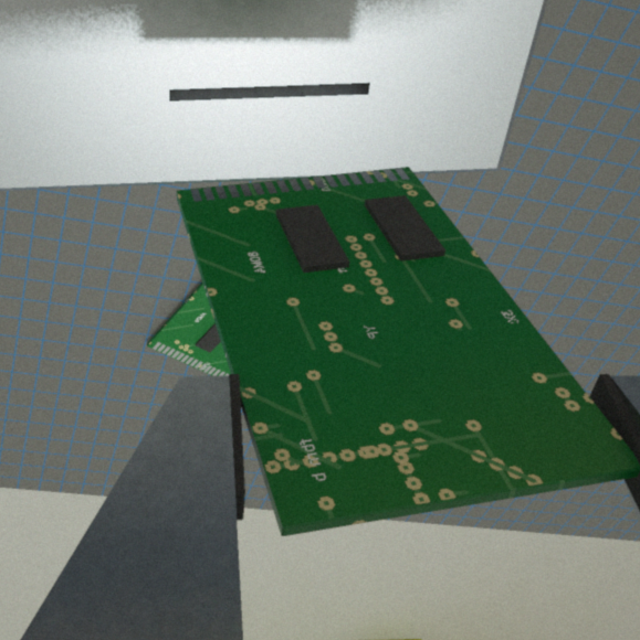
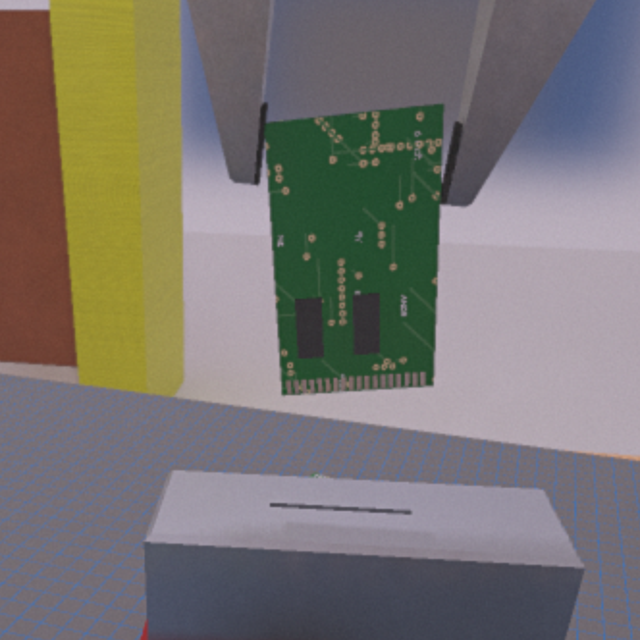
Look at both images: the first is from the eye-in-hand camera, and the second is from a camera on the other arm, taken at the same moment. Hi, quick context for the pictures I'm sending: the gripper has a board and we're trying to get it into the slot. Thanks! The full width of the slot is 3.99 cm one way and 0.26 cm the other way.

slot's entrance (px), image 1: (270, 91)
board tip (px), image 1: (294, 181)
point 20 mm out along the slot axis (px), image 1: (285, 143)
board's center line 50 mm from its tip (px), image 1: (415, 404)
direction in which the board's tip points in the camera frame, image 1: [-0.19, -0.61, 0.77]
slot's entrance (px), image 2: (340, 508)
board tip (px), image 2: (356, 390)
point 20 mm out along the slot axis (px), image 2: (346, 442)
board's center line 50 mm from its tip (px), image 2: (353, 180)
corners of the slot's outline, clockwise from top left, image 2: (270, 502), (411, 510), (411, 514), (269, 506)
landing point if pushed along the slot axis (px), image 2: (344, 511)
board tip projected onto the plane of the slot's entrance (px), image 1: (264, 83)
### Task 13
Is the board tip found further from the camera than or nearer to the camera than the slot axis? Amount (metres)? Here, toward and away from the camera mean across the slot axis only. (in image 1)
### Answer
nearer, 0.0021 m
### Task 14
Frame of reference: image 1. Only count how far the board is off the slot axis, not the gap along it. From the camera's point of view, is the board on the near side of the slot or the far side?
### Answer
The near side.
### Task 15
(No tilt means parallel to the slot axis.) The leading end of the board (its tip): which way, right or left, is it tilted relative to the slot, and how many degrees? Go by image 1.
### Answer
Left, 6.7°
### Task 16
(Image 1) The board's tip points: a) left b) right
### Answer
a
